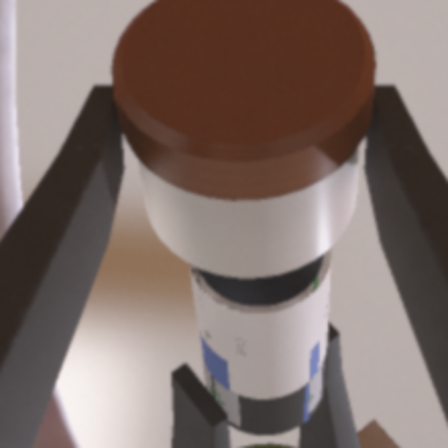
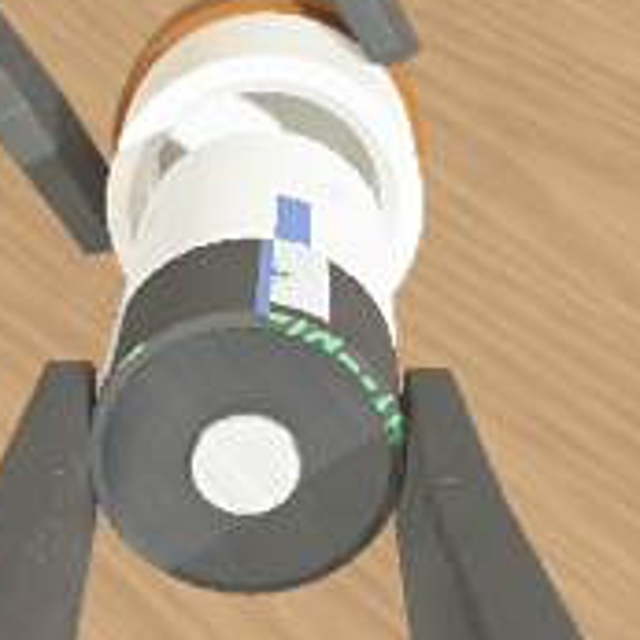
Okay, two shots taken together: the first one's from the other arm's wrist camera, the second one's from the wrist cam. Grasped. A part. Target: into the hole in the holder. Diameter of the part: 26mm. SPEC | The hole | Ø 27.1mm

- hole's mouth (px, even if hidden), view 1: (250,189)
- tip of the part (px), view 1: (259,250)
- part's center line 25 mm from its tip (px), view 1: (262,321)
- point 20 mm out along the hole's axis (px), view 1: (254,255)
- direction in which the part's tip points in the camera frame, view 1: [-0.04, -0.66, -0.75]
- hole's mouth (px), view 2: (263,211)
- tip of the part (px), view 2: (261,247)
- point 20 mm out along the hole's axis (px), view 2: (260,274)
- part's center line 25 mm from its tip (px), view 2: (254,340)
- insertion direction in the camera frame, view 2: [0.03, -0.43, 0.90]
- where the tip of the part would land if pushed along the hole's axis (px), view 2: (264,197)
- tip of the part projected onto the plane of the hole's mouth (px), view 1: (256,195)
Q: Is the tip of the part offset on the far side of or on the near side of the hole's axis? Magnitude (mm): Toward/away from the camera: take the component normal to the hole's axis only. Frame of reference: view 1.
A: 1.4 mm to the near side
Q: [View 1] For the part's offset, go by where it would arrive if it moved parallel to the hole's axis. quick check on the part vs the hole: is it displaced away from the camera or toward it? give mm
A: toward the camera, 1.4 mm
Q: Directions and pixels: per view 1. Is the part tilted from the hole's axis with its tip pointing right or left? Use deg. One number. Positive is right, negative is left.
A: 0
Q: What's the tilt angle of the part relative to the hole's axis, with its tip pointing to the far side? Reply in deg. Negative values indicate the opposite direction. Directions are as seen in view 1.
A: 0
